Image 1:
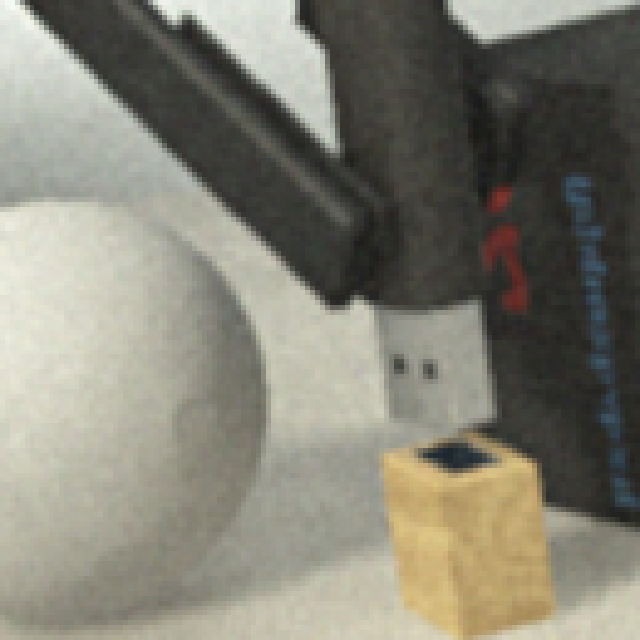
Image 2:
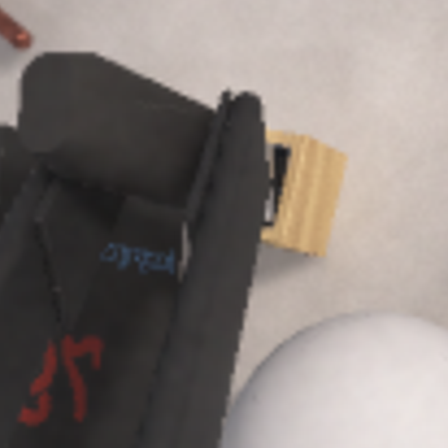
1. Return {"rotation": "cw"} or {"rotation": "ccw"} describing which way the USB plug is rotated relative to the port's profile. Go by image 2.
{"rotation": "ccw"}
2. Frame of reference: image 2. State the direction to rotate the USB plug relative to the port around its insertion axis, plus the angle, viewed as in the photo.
clockwise, 15°
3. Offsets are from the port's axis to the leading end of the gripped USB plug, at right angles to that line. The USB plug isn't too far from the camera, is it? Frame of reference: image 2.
No, it isn't.
